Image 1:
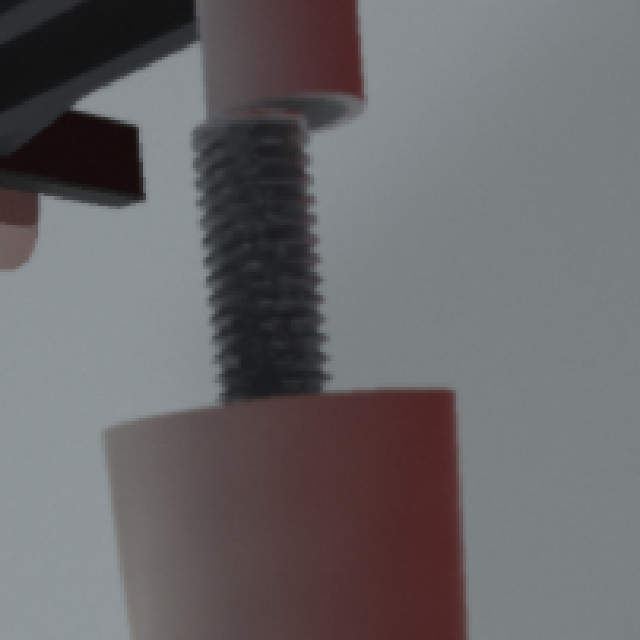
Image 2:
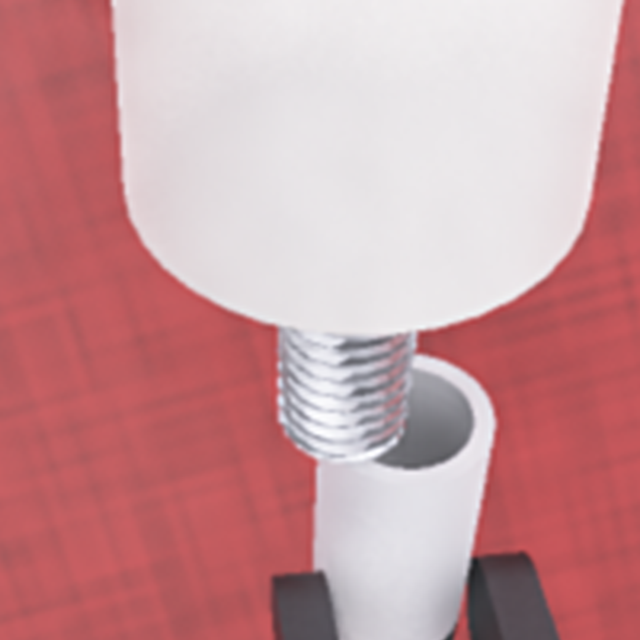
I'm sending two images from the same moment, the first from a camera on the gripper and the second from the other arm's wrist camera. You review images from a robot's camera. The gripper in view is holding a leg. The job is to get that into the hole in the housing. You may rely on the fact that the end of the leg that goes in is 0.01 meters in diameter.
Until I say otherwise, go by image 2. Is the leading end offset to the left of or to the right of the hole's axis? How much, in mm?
left, 5 mm

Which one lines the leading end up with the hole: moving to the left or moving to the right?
right

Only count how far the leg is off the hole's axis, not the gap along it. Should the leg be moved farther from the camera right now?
Yes

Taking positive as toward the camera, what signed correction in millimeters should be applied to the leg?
-2 mm

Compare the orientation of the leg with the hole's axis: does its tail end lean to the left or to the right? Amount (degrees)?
left, 1°
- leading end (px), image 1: (249, 125)
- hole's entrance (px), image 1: (286, 118)
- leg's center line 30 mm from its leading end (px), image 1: (283, 491)
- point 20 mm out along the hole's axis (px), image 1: (306, 357)
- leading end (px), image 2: (343, 416)
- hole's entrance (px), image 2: (406, 417)
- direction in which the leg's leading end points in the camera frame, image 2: [0.03, 0.63, 0.78]
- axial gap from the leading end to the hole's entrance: 1 mm
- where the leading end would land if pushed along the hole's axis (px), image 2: (342, 427)
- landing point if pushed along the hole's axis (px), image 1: (247, 109)
